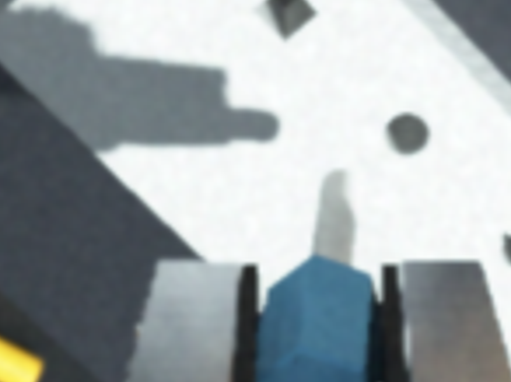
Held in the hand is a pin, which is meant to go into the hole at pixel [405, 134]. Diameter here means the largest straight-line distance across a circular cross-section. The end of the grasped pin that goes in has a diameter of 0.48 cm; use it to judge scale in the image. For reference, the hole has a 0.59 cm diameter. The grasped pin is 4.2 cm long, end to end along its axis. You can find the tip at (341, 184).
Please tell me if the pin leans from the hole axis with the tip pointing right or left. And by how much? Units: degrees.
4.3° right
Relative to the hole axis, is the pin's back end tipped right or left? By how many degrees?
4.3° left
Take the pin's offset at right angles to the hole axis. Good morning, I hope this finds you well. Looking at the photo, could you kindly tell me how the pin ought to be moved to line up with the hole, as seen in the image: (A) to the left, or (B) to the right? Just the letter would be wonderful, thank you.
B
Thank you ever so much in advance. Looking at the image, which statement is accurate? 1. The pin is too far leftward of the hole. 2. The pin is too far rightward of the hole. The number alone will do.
1
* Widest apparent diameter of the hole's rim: 49 px
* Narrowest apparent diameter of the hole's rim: 43 px
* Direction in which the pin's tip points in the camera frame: [0.09, -0.36, 0.93]
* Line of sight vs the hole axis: 27.0°
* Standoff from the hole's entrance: 12.5 mm
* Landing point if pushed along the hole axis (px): (339, 134)
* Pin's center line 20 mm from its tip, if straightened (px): (343, 278)
